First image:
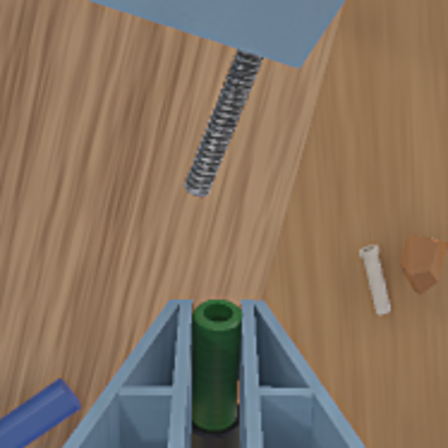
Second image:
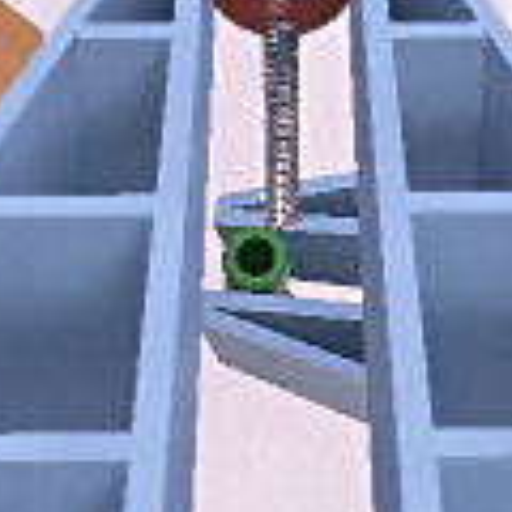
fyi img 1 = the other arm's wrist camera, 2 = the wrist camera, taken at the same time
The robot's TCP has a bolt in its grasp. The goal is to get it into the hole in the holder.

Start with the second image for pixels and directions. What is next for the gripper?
Swing the bolt's back end 19° towards the camera, pivoting on its tip. Move the bolt 2.9 mm left and 4.5 mm away from the camera. Then slide it straight in.
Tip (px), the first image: [195, 190]
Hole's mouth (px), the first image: [218, 312]
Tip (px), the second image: [282, 217]
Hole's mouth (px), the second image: [255, 256]
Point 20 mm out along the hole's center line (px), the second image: [254, 194]
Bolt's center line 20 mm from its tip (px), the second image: [282, 86]
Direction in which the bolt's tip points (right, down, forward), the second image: [-0.02, 0.76, 0.65]
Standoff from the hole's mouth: 24.9 mm
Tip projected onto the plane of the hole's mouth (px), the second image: [281, 294]
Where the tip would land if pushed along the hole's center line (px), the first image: [192, 326]
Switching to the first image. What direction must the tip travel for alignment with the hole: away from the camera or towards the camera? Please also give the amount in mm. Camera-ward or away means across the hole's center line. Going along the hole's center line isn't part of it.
3.7 mm away
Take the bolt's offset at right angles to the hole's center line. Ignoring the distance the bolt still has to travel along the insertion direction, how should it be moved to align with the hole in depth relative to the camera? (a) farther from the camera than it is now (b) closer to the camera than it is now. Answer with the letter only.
a
